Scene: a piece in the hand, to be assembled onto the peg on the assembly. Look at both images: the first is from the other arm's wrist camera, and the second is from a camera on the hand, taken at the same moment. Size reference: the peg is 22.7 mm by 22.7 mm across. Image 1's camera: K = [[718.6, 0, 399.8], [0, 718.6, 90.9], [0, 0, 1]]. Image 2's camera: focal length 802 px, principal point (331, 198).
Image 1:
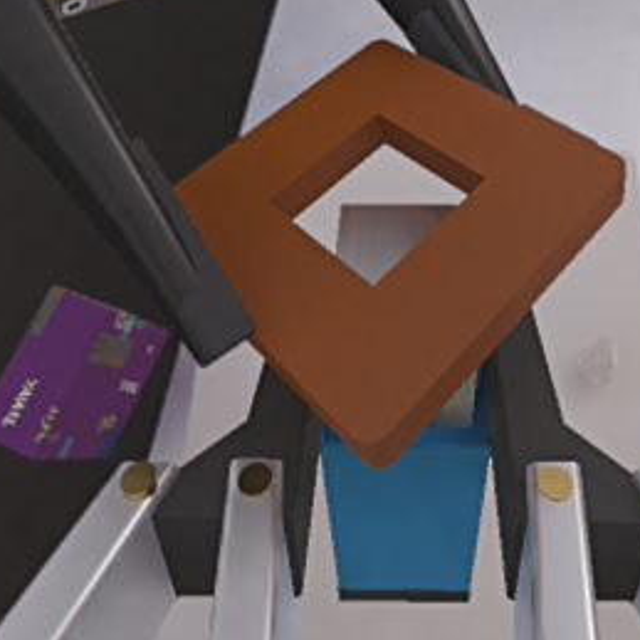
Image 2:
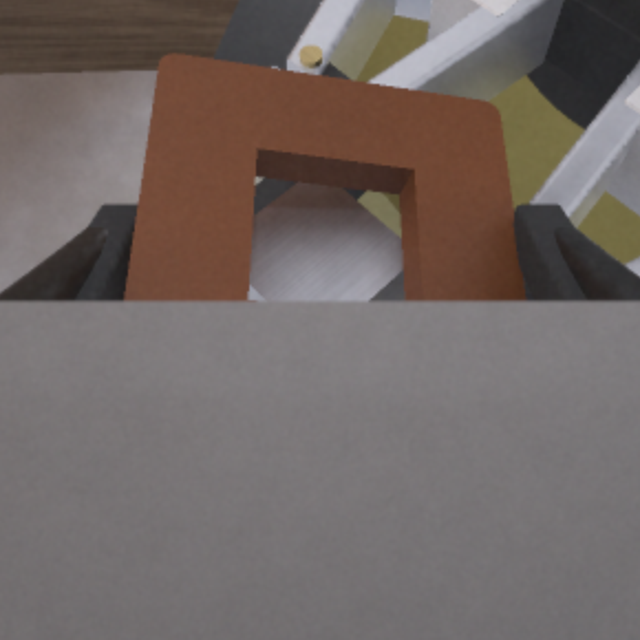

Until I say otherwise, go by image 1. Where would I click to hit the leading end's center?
(383, 220)
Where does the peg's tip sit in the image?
(406, 255)
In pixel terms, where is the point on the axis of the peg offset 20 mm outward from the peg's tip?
(406, 162)
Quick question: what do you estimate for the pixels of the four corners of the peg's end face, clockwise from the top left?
(340, 203), (472, 204), (483, 316), (328, 315)
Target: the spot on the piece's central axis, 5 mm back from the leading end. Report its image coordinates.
(378, 199)
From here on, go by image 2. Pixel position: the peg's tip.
(316, 251)
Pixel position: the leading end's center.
(325, 253)
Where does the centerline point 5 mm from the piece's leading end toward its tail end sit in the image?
(333, 237)
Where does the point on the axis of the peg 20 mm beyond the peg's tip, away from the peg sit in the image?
(324, 175)
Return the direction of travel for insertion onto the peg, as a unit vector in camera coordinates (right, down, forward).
[-0.06, 0.56, 0.83]
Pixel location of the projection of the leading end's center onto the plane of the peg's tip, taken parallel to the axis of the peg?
(323, 273)
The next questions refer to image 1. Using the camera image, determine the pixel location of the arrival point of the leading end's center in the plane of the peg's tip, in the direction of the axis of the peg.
(384, 245)
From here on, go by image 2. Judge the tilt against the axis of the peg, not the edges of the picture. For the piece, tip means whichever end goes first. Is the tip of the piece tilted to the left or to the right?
The tip is tilted to the left.
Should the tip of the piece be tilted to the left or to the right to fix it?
The tip should be tilted to the right.
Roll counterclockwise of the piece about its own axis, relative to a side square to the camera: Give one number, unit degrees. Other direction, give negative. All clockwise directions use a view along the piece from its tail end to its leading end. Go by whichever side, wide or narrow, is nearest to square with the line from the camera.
23
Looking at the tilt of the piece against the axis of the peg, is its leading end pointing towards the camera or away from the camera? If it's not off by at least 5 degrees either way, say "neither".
neither
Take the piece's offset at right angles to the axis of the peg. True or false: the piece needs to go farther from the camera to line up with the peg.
True
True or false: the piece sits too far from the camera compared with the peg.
False
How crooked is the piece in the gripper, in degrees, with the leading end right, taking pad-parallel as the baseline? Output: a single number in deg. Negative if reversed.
-13
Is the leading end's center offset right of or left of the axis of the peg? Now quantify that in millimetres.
right, 1.4 mm
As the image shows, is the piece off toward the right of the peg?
Yes
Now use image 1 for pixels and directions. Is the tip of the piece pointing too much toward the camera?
No
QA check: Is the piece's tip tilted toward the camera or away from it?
The tip is tilted 5° away from the camera.
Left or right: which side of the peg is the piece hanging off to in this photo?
left
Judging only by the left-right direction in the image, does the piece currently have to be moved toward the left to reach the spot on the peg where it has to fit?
No
